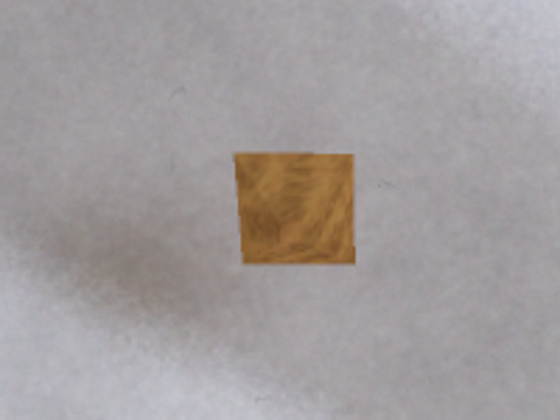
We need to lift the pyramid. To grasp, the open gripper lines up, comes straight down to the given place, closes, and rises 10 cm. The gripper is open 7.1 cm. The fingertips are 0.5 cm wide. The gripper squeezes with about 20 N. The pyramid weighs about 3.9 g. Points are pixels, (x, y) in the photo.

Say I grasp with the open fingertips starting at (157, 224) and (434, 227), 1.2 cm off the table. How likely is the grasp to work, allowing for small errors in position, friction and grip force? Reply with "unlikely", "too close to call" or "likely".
too close to call
